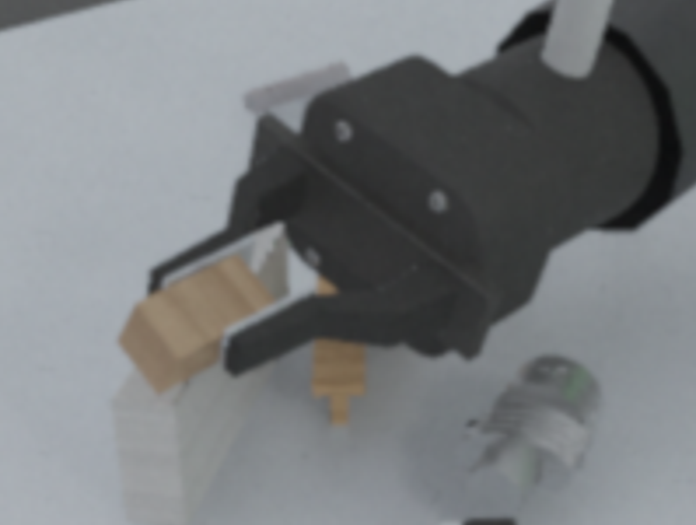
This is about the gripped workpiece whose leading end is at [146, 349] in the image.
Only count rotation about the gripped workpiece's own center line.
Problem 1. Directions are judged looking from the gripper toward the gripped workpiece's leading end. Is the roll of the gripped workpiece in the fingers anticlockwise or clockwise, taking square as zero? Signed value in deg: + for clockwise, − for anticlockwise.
-17
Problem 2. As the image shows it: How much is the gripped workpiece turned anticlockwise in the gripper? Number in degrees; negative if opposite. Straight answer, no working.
-17
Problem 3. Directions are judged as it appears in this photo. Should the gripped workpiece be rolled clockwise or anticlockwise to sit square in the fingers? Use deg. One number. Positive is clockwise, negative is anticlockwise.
-17
